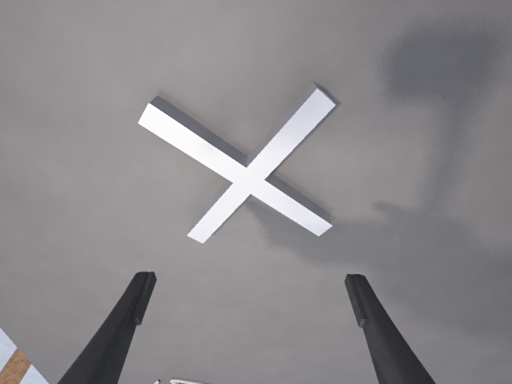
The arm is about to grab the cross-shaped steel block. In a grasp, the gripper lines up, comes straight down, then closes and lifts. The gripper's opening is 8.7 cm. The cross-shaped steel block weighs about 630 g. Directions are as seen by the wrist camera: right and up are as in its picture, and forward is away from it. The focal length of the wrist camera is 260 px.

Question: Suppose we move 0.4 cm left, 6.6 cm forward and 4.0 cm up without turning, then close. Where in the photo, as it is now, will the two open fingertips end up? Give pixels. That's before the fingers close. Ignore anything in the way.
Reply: [186, 188] and [308, 190]

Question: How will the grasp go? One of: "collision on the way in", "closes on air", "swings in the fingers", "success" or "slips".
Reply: closes on air

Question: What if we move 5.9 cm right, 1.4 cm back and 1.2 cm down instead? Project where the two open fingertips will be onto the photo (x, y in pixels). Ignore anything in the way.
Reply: [288, 315] and [500, 317]

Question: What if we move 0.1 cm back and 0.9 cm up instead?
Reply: [155, 255] and [345, 257]

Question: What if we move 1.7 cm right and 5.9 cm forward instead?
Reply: [214, 247] and [340, 249]

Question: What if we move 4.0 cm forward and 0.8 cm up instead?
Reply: [181, 240] and [323, 242]

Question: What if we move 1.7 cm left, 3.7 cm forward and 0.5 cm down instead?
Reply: [152, 264] and [296, 266]

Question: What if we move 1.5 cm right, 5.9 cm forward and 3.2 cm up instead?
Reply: [211, 200] and [337, 202]

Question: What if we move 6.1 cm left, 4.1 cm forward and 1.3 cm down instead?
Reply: [82, 275] and [224, 277]

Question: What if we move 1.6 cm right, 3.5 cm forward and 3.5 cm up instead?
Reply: [205, 197] and [351, 199]
